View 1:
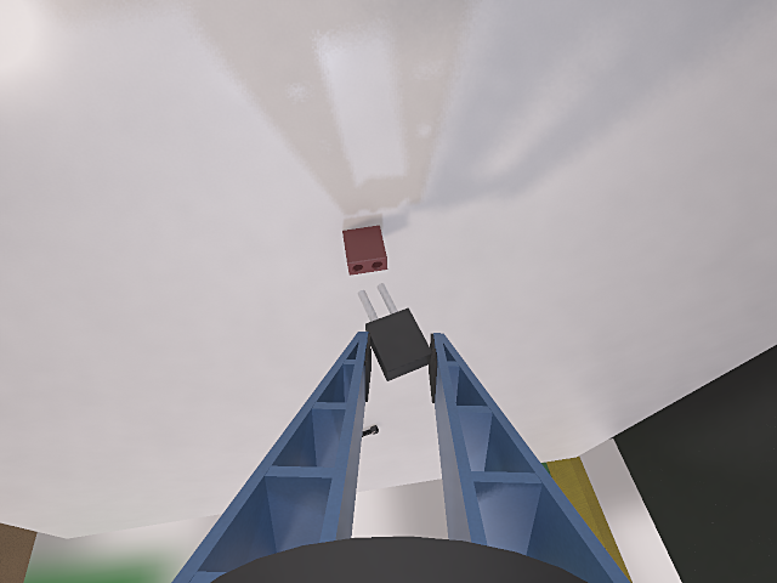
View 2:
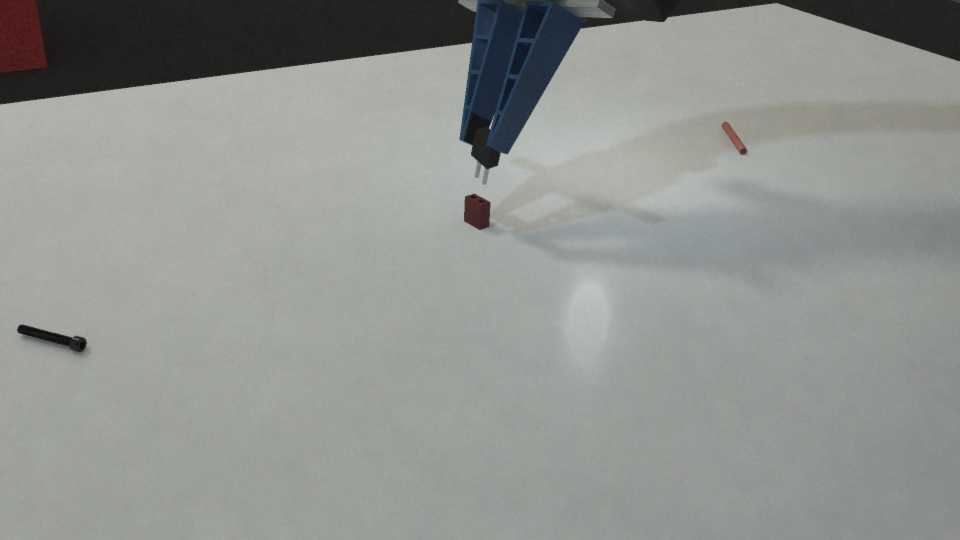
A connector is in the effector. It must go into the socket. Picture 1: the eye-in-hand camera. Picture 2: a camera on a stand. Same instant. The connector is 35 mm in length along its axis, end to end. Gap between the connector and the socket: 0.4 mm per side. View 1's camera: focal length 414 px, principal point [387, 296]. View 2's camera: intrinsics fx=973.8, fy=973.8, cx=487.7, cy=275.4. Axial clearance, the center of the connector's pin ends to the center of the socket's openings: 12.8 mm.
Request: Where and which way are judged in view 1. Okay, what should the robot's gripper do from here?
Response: Swing the connector's back end 14° to the left and 4° nearer to the camera, pivoting on its tip. Shift the connector 2.1 mm further from the camera. Then guide it straight in.
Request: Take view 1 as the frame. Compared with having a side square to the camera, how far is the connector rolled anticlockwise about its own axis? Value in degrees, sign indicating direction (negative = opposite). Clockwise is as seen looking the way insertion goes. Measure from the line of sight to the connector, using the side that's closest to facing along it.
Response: -13
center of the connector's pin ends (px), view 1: [371, 289]
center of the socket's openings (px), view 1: [367, 266]
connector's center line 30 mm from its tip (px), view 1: [403, 354]
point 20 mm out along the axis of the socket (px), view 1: [375, 307]
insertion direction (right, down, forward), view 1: [-0.17, -0.81, 0.56]
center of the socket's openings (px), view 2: [477, 198]
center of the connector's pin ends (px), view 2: [480, 179]
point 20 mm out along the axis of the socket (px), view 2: [479, 170]
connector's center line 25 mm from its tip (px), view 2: [486, 148]
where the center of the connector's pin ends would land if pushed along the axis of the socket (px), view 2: [479, 197]
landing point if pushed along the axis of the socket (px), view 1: [366, 263]
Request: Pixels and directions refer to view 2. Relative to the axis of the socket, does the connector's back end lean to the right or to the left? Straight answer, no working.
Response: right
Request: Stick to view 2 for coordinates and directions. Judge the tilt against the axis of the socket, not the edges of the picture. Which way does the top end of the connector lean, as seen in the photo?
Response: Right
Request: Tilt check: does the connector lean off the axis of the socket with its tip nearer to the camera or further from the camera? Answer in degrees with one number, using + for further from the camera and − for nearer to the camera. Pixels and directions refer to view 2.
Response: 12
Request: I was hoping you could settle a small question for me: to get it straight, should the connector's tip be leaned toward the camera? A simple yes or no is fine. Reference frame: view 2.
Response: Yes
